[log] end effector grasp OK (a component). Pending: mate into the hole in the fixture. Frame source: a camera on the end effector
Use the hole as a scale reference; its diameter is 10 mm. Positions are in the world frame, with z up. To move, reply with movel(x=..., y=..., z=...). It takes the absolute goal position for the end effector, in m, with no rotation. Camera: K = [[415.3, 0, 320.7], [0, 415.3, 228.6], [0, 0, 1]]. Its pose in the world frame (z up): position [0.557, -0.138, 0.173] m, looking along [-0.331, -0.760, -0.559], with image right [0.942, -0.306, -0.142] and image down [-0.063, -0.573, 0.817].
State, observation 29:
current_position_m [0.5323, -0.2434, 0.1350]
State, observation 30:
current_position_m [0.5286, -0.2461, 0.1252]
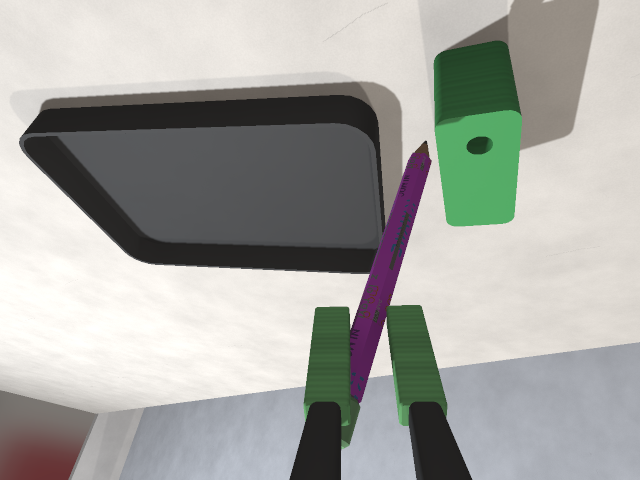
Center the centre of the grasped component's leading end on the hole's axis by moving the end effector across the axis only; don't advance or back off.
movel(x=0.5481, y=-0.2580, z=0.1252)
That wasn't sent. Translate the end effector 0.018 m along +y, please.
movel(x=0.5286, y=-0.2281, z=0.1252)
